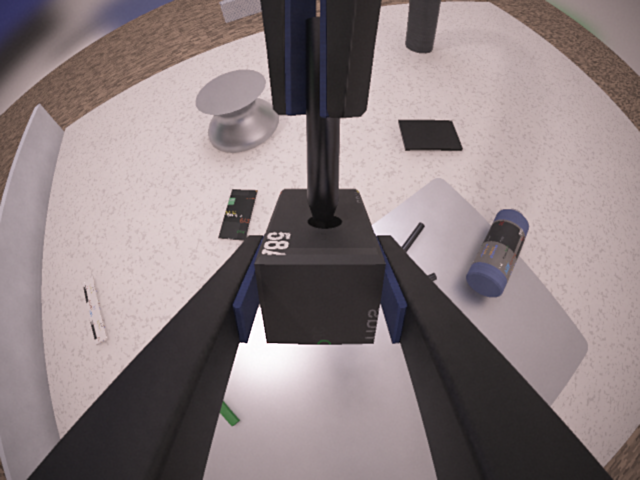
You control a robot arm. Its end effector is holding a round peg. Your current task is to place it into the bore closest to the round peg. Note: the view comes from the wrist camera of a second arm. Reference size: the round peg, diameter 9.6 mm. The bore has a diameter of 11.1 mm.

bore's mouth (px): [324, 221]
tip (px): [322, 217]
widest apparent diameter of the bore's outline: 35 px
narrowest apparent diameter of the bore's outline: 14 px
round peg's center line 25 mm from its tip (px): [323, 137]
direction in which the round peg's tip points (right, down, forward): [0.00, 0.89, 0.46]
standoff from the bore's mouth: 1.3 mm
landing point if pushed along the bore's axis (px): [322, 221]
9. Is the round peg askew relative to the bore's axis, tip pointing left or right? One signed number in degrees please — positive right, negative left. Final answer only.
0
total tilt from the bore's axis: 0°
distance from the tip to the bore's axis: 0.6 mm
